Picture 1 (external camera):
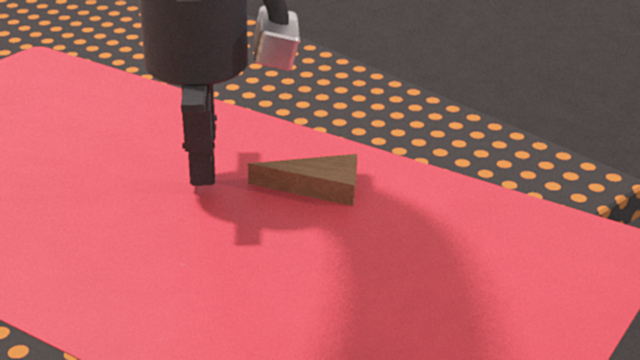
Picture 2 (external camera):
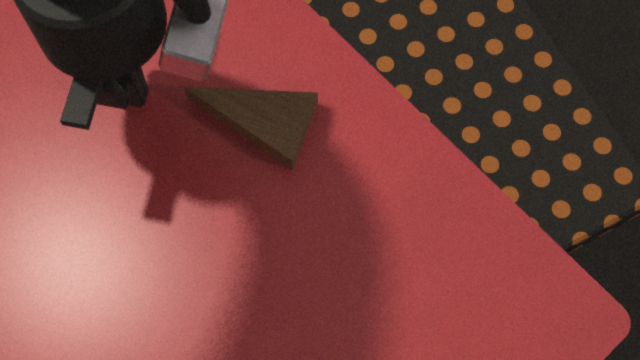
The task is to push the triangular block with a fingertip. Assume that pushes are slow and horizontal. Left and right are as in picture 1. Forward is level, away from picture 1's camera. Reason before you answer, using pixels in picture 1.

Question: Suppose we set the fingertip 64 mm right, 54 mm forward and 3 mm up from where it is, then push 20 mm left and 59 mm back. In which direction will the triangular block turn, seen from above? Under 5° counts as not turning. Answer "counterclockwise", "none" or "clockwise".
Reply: Center of mass: [319, 177]
Path: [293, 143] to [263, 181]
Looking along the push, its line passes 35 mm right of the center of mass.
Pushing on the right turns it counterclockwise.
Answer: counterclockwise
